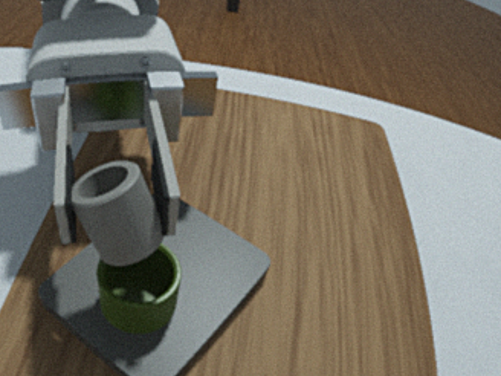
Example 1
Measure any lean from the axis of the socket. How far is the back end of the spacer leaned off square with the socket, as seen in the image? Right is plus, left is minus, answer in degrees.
-21°
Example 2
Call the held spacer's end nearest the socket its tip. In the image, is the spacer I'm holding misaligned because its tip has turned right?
Yes
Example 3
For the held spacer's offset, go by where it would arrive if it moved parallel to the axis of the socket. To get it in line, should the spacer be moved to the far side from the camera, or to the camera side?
To the camera side, 4 mm.
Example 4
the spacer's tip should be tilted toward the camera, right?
no
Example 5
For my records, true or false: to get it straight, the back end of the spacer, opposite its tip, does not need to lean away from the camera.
True
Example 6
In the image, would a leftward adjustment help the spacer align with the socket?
No
